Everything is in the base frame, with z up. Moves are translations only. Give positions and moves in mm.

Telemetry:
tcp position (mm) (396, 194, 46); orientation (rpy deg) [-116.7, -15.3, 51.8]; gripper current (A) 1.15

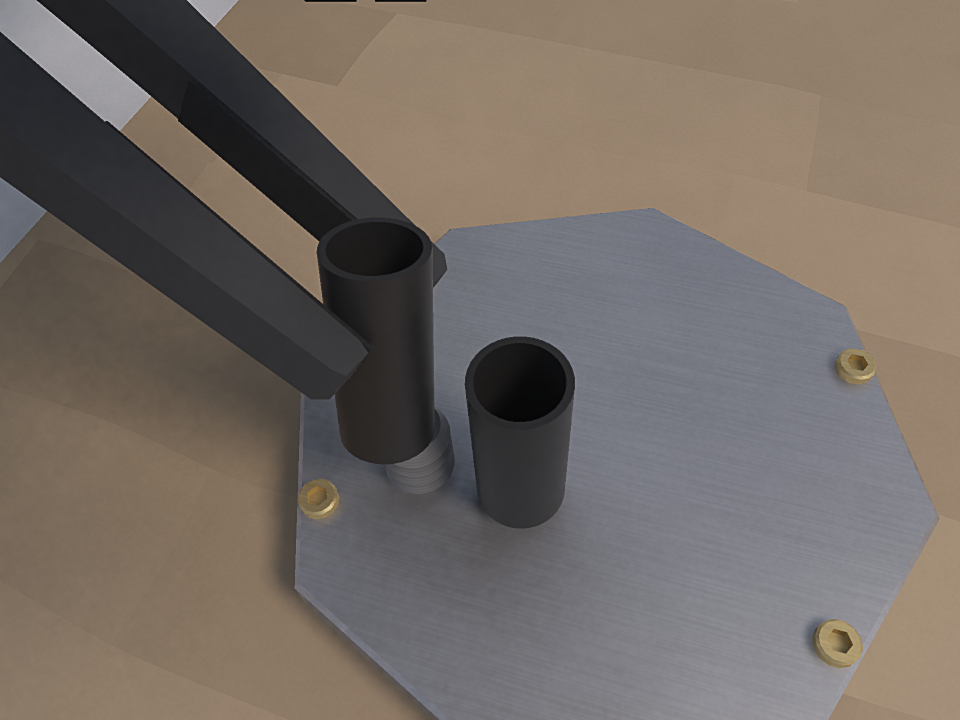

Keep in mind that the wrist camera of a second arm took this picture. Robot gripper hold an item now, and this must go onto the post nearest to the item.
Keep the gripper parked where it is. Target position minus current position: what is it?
(0, 0, 0)
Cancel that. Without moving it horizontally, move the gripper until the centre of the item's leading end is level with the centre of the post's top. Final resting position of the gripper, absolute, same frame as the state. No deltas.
(396, 194, 44)
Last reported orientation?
[-116.7, -15.3, 51.8]
